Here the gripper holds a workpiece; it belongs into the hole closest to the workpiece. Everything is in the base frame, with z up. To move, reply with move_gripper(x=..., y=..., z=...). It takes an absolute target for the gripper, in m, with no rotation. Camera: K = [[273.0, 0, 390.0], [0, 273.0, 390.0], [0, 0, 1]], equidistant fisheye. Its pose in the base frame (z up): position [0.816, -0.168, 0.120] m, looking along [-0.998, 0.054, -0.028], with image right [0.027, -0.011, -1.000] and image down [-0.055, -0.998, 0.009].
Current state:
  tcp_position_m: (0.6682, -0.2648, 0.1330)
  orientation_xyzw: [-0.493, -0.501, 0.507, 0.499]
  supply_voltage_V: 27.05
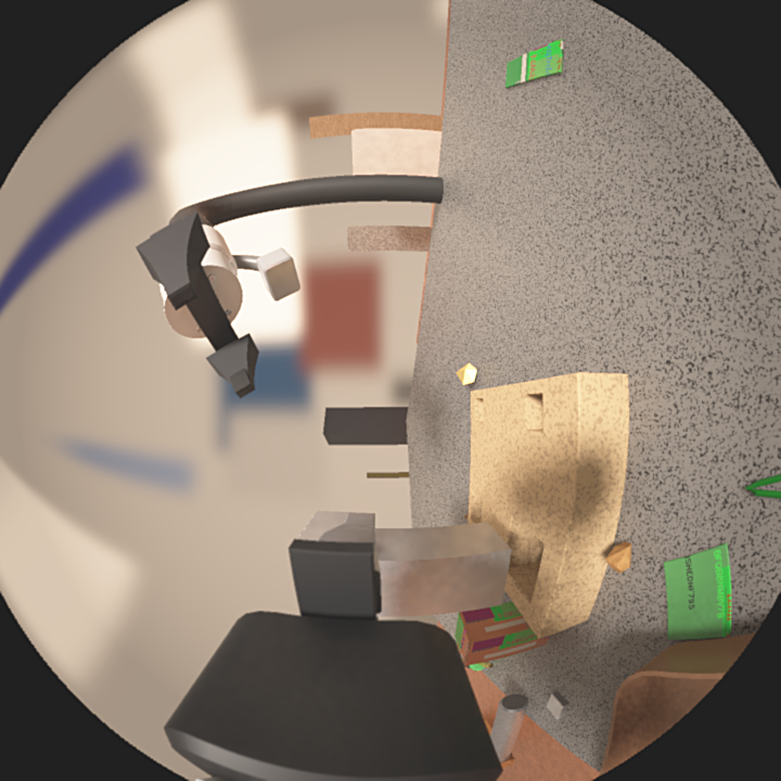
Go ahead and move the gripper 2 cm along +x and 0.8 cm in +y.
move_gripper(x=0.6882, y=-0.2568, z=0.1330)
